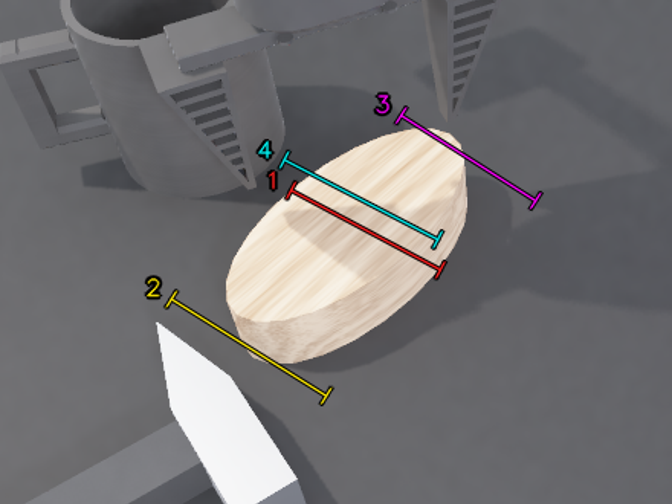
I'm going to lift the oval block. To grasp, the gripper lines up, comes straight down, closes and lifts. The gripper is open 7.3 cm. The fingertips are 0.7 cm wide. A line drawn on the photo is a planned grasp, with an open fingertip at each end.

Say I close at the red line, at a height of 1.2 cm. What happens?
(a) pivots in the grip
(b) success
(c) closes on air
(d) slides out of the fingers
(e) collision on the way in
b
